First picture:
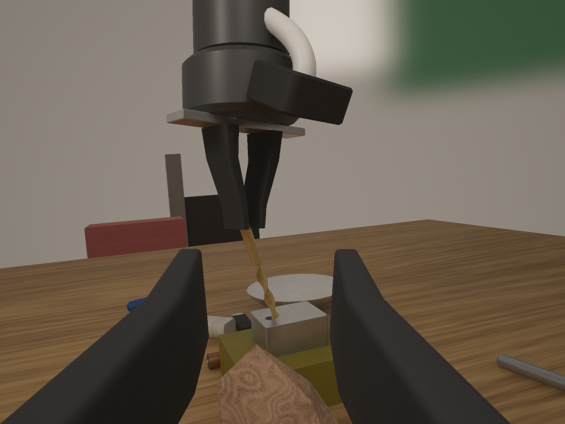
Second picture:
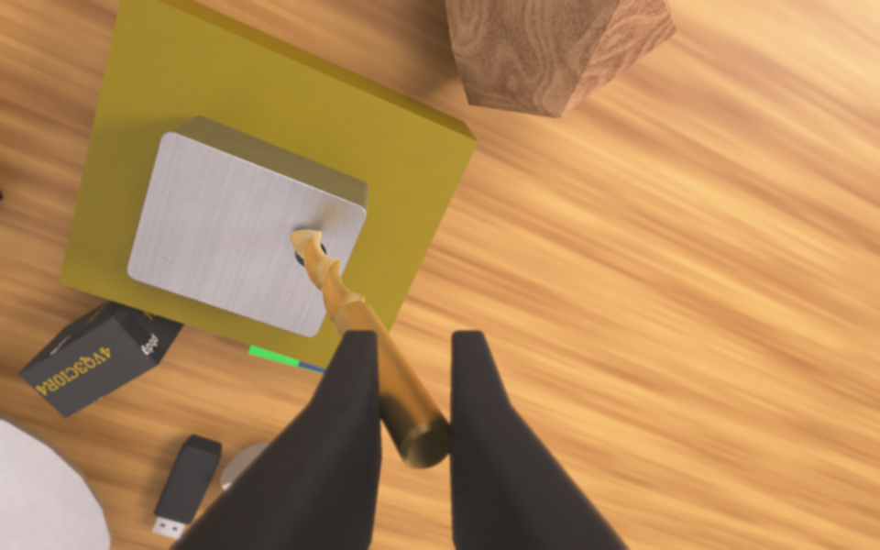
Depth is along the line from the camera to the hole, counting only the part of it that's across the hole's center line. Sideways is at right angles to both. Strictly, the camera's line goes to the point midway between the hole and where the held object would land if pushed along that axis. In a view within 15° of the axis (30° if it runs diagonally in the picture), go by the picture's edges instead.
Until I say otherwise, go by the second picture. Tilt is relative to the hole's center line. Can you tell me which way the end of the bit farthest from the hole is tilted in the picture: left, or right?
Right
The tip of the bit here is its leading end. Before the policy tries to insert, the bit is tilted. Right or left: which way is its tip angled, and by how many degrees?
Left, 17 degrees
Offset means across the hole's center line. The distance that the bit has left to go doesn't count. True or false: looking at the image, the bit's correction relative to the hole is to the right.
True
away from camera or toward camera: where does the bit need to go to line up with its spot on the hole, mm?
away from camera, 5 mm
